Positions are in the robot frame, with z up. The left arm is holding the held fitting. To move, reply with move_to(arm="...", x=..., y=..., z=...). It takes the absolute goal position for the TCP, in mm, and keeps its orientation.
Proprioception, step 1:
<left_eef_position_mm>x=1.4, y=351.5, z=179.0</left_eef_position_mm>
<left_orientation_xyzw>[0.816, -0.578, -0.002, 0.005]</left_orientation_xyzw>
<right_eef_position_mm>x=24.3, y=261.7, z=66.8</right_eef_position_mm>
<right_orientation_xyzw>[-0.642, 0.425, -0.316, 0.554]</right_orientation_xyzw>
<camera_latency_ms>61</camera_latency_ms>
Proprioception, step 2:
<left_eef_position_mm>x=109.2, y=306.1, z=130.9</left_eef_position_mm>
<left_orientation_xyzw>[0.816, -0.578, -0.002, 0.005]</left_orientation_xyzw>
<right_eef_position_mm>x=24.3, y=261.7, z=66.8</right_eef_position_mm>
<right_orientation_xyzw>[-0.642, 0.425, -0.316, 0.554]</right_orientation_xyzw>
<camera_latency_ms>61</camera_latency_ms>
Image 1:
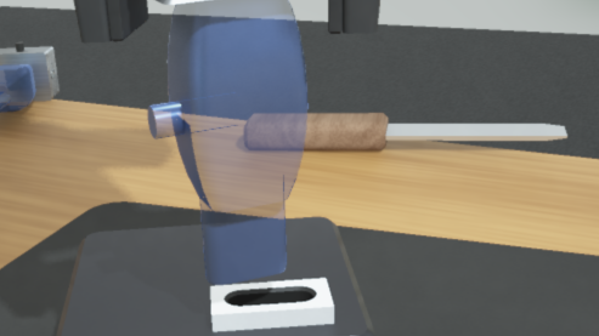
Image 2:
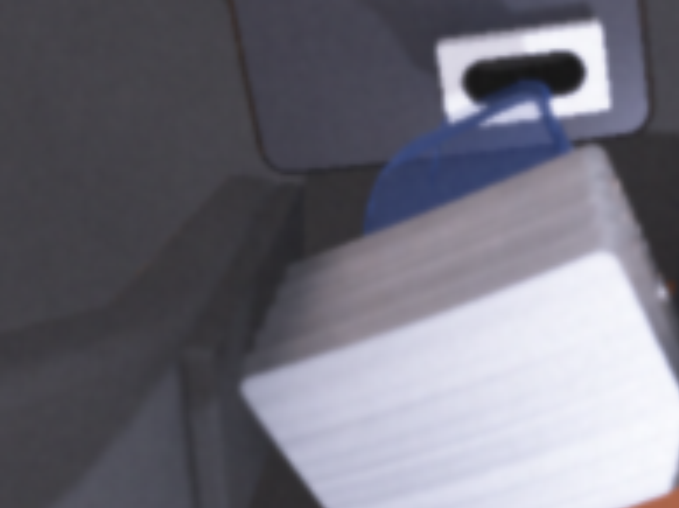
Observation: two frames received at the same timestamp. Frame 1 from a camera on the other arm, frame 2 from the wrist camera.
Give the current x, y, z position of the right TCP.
x=24.3, y=261.7, z=66.8
